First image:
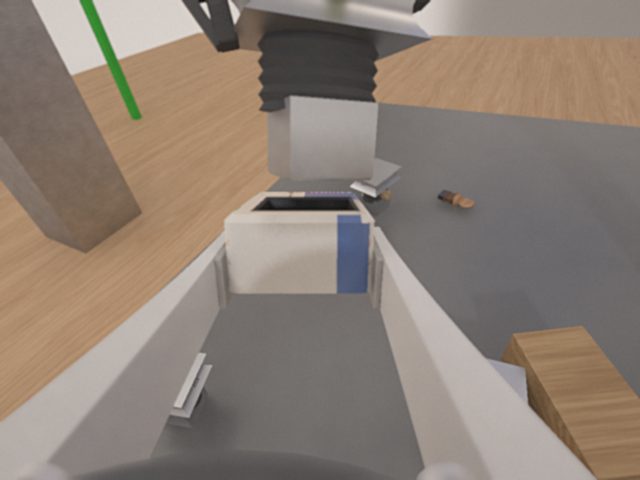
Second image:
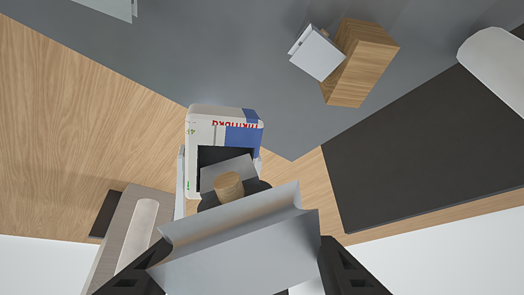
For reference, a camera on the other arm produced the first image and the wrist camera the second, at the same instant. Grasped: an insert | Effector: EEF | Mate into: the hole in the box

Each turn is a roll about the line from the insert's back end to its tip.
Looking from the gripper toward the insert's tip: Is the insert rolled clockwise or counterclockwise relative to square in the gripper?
counterclockwise
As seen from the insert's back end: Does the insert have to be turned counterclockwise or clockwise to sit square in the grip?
clockwise
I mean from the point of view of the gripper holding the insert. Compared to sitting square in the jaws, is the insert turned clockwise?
no
